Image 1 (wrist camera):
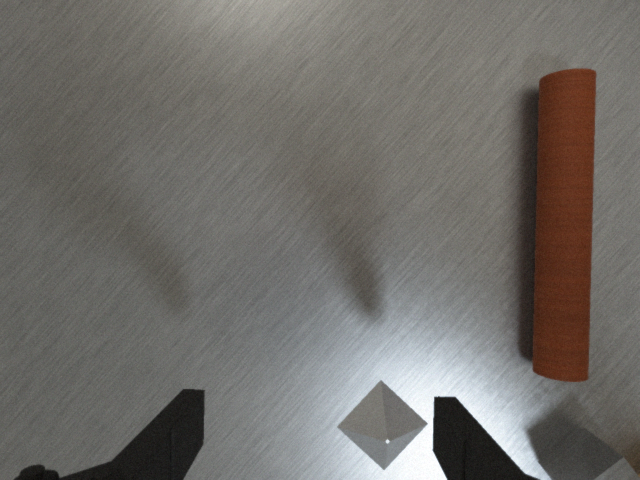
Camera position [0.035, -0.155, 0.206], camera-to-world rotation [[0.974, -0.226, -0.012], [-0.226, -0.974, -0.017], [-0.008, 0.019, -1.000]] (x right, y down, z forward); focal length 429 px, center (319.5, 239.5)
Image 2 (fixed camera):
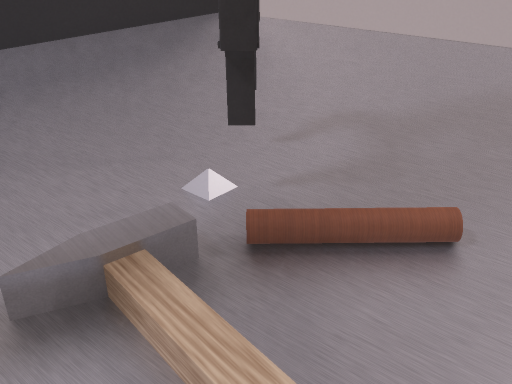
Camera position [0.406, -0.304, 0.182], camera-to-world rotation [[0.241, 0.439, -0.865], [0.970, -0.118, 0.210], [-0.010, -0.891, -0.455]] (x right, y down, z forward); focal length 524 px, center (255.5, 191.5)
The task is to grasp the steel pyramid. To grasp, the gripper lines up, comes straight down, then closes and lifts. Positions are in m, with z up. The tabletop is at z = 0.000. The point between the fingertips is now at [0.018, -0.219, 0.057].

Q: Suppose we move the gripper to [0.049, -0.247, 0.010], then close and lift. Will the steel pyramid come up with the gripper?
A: No.

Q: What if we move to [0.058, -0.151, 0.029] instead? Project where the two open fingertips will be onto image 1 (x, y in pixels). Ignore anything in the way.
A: [278, 206] and [473, 211]

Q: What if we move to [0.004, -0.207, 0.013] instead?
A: [194, 355] and [371, 360]

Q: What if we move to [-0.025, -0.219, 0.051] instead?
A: [94, 435] and [312, 442]

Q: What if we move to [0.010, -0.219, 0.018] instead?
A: [211, 382] and [392, 388]
